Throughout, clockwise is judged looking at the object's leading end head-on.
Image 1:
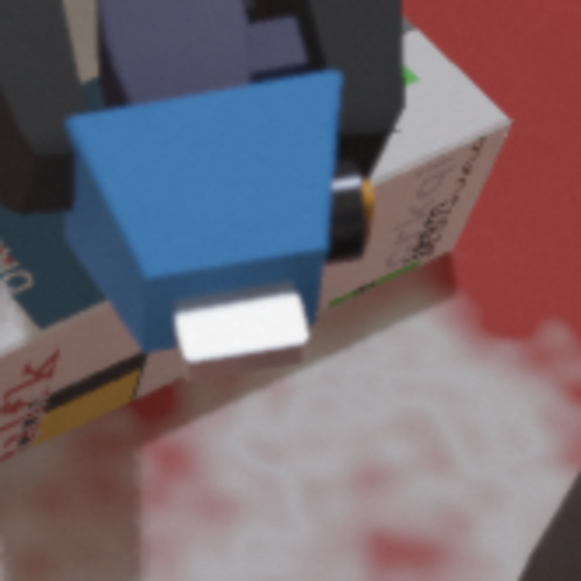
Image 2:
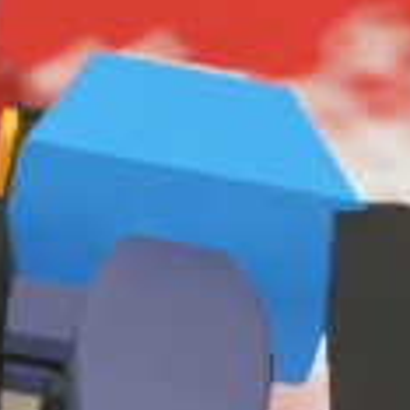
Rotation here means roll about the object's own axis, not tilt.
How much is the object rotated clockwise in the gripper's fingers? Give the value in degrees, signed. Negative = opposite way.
-11.4
